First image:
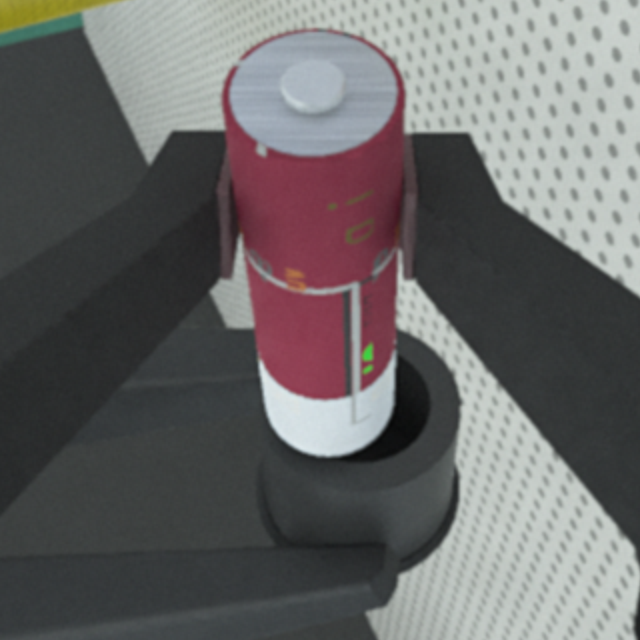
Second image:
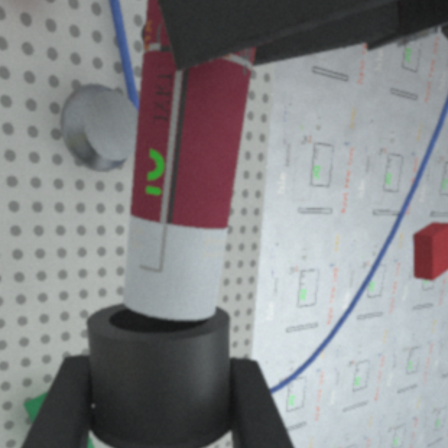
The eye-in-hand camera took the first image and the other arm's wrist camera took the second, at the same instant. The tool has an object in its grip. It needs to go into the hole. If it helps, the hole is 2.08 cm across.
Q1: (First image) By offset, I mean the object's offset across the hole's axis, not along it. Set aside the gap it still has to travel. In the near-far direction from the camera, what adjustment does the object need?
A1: Move it farther from the camera.

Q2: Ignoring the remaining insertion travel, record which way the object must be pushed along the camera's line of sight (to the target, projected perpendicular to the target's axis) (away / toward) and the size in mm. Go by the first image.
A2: Away, 1.6 mm

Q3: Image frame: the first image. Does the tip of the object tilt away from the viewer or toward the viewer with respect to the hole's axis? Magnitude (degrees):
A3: 8° away

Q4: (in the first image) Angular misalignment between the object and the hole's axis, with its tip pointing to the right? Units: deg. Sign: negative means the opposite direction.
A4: 1
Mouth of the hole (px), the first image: (360, 401)
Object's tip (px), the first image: (329, 396)
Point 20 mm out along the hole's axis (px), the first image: (362, 314)
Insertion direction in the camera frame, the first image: [-0.02, 0.73, 0.68]
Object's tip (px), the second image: (169, 306)
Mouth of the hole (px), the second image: (159, 317)
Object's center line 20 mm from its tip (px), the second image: (181, 202)
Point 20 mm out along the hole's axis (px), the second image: (155, 218)
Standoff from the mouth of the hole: 3.4 mm
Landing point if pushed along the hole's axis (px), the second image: (169, 323)
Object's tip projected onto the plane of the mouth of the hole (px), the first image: (329, 410)
